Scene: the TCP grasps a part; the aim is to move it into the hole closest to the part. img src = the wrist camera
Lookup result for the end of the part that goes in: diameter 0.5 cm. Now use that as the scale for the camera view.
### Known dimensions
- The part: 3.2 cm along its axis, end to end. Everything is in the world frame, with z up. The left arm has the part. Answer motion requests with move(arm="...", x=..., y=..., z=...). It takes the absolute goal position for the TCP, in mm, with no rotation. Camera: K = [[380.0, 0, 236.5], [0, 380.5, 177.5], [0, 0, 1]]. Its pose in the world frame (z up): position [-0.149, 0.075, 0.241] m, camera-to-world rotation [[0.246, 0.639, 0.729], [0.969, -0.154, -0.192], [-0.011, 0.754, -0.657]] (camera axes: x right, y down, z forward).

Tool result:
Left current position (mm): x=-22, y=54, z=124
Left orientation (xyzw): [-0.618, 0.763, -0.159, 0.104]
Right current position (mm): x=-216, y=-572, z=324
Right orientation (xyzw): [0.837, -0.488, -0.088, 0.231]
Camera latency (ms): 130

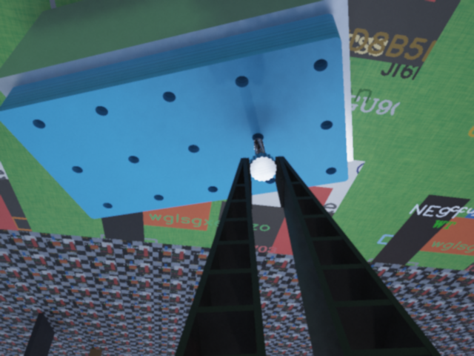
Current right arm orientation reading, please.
[0.837, -0.488, -0.088, 0.231]
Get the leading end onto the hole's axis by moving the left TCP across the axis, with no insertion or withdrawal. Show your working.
Now at x=-22, y=54, z=124
Move by x=-3, y=0, z=0
x: -22 - 3 = -25
y: 54 + 0 = 54
z: 124 + 0 = 124
So: move(arm="left", x=-25, y=54, z=124)
